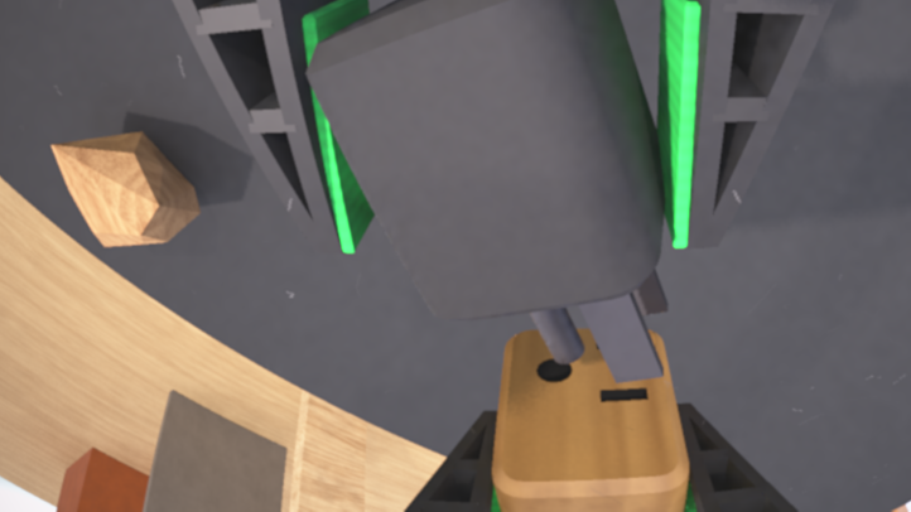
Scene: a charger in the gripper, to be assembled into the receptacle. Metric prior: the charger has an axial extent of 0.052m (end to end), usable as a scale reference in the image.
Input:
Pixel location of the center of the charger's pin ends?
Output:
[609, 349]
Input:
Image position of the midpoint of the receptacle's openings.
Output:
[589, 369]
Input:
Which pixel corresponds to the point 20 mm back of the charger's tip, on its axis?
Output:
[557, 235]
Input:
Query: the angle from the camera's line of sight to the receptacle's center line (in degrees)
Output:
46
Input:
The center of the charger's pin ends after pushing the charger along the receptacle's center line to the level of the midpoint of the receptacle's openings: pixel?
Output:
[610, 413]
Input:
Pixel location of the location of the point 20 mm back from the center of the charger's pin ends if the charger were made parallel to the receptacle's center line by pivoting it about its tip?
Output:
[608, 226]
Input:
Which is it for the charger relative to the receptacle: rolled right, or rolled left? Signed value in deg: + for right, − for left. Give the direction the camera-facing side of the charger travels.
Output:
-11
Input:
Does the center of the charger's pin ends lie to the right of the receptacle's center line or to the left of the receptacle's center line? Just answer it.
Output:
Right
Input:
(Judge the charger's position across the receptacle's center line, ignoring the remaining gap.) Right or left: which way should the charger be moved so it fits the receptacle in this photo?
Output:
left
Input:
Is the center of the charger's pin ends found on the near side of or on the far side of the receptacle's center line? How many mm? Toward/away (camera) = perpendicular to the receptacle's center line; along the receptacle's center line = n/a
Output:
10.2 mm to the near side
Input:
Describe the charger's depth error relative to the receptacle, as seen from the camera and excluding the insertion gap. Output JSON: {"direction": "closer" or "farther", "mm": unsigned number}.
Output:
{"direction": "closer", "mm": 10.2}
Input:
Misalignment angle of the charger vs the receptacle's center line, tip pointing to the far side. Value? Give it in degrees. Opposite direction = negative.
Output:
+1
